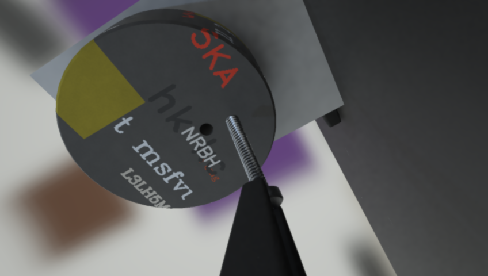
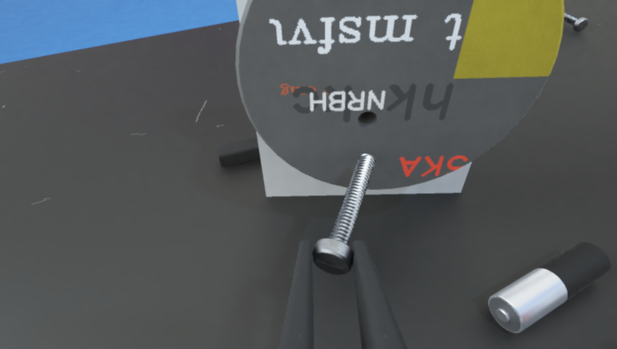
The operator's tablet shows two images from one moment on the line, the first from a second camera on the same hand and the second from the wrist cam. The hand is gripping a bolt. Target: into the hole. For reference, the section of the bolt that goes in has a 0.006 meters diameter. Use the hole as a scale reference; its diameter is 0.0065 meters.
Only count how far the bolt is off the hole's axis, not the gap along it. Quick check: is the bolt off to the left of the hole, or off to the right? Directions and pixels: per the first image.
It's off to the right.
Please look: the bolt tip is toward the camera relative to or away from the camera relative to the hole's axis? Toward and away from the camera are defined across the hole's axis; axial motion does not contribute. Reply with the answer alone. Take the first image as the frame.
Toward
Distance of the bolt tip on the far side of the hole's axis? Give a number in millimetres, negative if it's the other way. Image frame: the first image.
-6.6
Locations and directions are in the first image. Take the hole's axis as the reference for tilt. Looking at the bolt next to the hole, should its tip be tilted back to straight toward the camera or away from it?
Its tip should be tilted back away from the camera.
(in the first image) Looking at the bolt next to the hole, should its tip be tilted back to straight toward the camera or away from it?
Its tip should be tilted back away from the camera.
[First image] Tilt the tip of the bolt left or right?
Right
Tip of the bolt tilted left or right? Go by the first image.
Left
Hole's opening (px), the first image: (206, 129)
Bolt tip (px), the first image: (232, 119)
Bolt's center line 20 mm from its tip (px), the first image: (246, 153)
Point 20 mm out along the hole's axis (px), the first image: (206, 154)
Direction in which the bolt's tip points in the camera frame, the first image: [-0.31, -0.71, 0.63]
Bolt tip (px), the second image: (367, 159)
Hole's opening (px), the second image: (367, 119)
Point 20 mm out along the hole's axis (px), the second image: (375, 158)
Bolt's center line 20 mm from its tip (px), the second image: (352, 201)
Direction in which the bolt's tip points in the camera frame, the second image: [0.34, -0.67, 0.66]
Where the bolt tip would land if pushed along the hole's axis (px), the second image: (365, 151)
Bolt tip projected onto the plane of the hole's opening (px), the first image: (231, 114)
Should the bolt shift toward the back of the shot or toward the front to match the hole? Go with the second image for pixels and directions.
Toward the front
